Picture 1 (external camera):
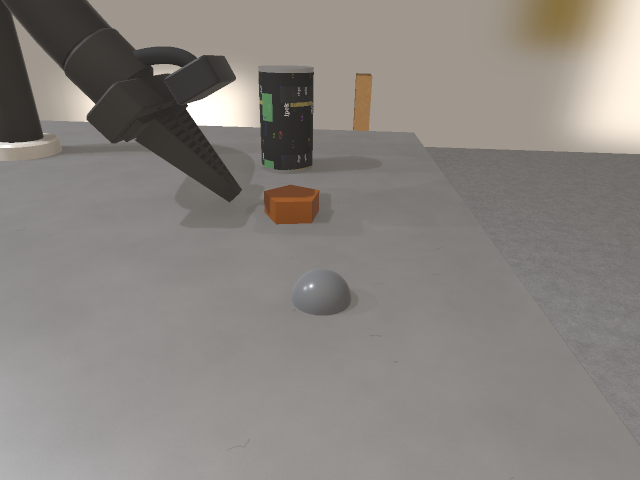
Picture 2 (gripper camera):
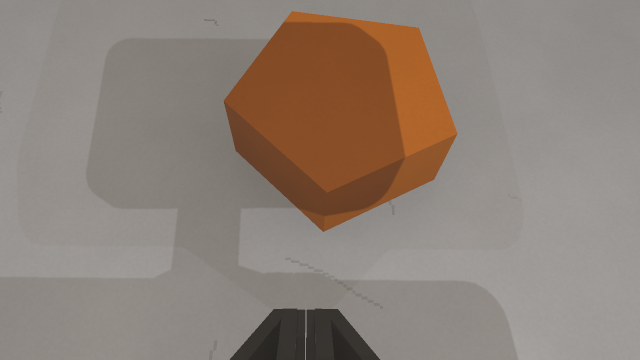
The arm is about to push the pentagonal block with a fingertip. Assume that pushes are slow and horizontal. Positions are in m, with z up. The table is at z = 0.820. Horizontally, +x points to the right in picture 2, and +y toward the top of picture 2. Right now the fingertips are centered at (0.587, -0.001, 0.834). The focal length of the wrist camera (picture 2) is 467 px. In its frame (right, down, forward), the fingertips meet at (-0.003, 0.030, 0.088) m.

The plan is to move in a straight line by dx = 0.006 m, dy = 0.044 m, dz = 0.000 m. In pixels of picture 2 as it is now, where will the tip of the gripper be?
(335, 145)

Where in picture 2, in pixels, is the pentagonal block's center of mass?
(340, 114)

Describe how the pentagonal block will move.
It slides along with almost no turn.
